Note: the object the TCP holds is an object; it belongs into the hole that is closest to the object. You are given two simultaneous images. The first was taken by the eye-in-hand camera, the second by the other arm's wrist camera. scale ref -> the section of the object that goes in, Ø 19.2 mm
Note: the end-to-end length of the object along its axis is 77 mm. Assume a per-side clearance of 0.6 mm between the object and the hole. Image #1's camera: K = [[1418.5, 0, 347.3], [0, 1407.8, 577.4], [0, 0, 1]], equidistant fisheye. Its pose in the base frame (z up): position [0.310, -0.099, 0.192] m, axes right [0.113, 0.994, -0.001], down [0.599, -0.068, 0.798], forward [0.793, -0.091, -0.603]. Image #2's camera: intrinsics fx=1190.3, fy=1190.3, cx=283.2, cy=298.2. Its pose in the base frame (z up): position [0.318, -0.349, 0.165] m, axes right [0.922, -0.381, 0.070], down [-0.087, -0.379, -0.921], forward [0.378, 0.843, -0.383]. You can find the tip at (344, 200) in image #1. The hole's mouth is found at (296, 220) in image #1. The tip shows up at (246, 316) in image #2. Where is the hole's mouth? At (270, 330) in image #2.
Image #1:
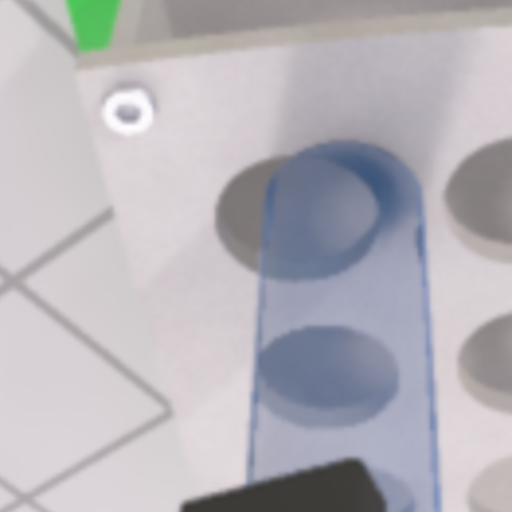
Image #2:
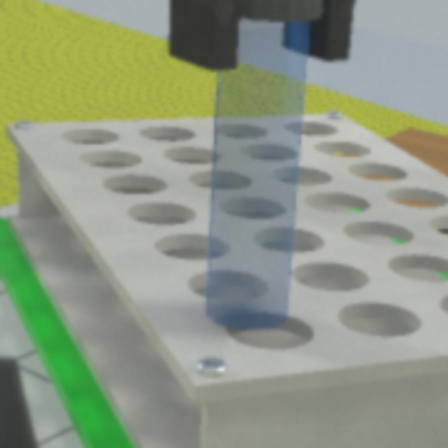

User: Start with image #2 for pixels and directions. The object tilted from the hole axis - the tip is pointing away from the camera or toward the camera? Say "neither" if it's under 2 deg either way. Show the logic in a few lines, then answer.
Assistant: If it were straight, the object would be seen about 67° from end-on
It's seen about 66° from end-on
Its back end leans 67 - 66 = 1° toward the camera, so its tip points away from the camera
Answer: neither

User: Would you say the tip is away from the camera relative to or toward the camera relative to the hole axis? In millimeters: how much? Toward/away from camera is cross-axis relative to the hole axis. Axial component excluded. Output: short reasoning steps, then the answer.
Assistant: Image #2: tip at (246, 316), hole at (270, 330)
Image #1: tip at (344, 200), hole at (296, 220)
Let g be the gap along the axis, d the offset away from image #2's camera, and s the offset to the right in image #2
s ≈ -5.7 mm
In image #2 it looks 3.0 mm out along the axis: 0.91 g + 0.41 d = 3.0
In image #1 it looks 5.6 mm across the axis (right is positive): 0.97 d - 0.23 s = 5.6
Solving: g = 1.3 mm, d = 4.4 mm
Answer: 4.4 mm away

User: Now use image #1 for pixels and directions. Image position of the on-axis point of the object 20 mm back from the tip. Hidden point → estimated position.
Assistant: (343, 308)

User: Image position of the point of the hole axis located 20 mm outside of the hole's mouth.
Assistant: (292, 328)

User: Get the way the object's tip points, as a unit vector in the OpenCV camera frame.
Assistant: [0.00, -0.80, 0.60]

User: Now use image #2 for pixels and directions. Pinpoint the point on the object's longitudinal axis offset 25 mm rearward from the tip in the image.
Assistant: (252, 214)

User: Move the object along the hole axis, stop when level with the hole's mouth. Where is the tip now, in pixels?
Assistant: (246, 321)

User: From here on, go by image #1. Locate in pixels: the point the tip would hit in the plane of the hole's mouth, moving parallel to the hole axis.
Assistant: (344, 193)
